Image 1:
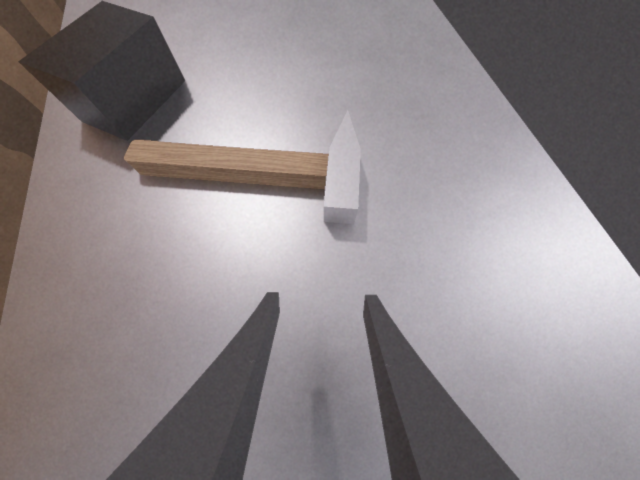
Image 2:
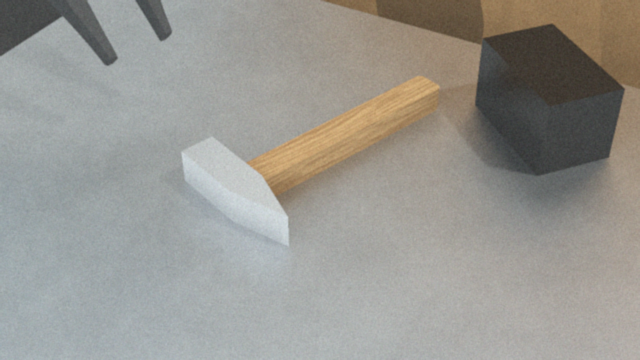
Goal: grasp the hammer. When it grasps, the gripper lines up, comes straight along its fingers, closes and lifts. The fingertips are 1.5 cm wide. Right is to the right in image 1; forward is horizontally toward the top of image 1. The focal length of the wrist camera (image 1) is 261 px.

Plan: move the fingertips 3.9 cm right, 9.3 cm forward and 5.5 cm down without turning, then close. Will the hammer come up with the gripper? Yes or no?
No
